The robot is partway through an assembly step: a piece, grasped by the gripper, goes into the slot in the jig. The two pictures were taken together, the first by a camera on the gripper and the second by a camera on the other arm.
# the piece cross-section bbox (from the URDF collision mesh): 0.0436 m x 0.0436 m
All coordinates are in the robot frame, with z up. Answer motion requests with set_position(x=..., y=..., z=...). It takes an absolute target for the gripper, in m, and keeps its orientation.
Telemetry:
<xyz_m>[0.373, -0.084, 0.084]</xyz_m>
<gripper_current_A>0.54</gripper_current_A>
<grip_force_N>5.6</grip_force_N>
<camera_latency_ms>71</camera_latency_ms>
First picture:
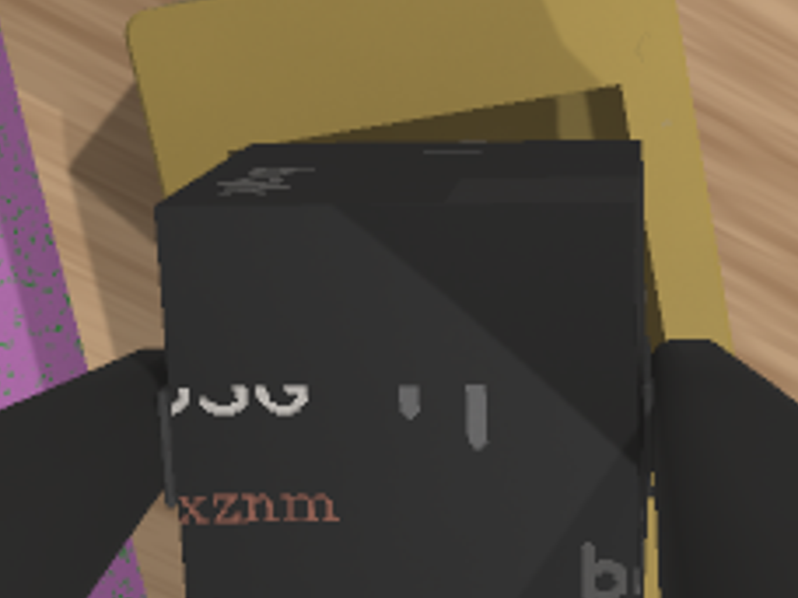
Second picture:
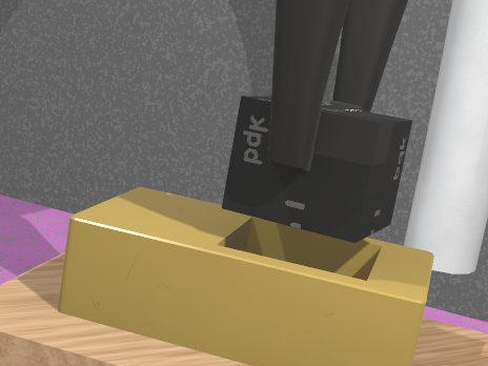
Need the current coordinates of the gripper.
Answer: [0.373, -0.084, 0.084]

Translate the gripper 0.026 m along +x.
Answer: set_position(x=0.399, y=-0.084, z=0.084)
